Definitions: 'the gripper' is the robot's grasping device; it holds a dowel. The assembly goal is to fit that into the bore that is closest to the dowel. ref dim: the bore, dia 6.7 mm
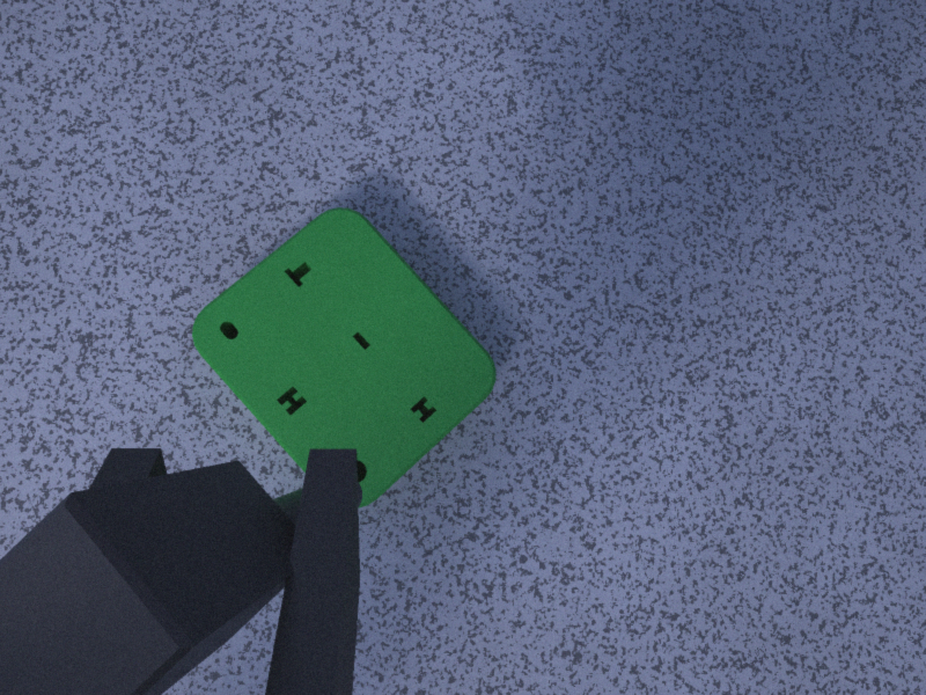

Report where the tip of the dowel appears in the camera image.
(343, 494)
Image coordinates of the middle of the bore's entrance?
(355, 471)
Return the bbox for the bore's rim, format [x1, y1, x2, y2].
[343, 459, 366, 483]
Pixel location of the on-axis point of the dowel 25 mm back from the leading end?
(286, 522)
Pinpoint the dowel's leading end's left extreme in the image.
(323, 494)
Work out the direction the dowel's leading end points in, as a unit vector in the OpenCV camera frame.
[0.09, 0.09, 0.99]
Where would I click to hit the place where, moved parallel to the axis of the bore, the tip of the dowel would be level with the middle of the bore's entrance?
(363, 470)
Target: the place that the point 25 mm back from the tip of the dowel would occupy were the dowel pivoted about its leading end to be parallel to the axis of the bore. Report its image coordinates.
(329, 511)
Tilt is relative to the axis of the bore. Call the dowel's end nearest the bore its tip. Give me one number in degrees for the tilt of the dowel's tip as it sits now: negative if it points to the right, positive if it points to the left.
-11°
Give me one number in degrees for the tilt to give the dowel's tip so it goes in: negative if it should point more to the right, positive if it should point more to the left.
+11°
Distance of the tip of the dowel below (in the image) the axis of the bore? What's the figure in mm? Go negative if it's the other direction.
0
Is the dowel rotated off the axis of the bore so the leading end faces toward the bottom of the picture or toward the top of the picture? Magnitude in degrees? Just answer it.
up, 3°
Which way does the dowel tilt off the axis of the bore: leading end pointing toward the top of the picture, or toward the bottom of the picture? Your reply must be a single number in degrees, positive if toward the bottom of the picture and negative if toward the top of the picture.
-3
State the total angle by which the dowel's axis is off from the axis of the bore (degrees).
12°
